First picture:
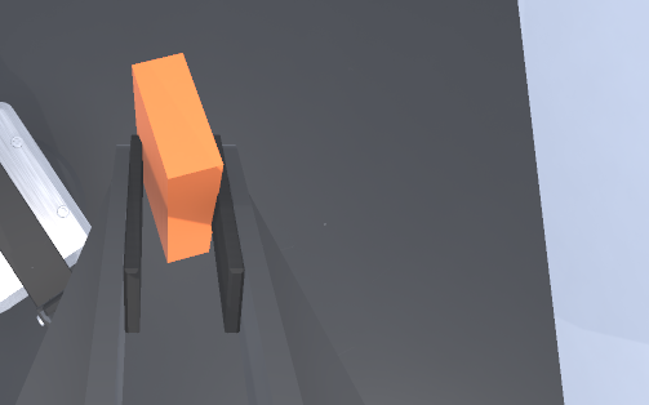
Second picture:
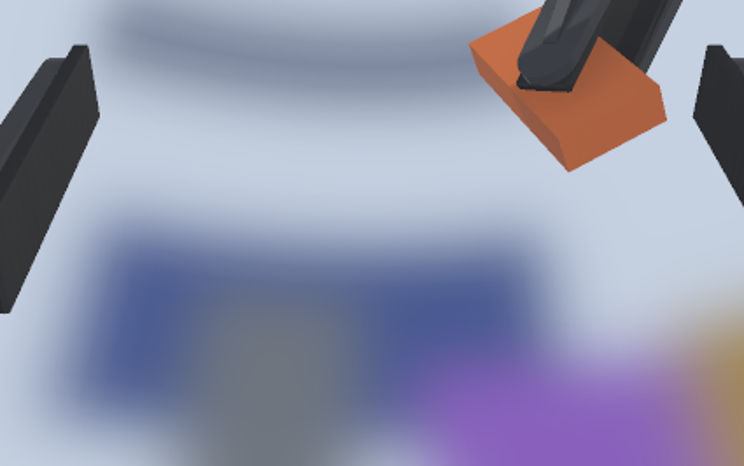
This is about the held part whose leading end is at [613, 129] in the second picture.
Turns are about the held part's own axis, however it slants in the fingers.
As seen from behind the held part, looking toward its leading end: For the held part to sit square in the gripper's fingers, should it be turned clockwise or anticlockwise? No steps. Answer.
Clockwise
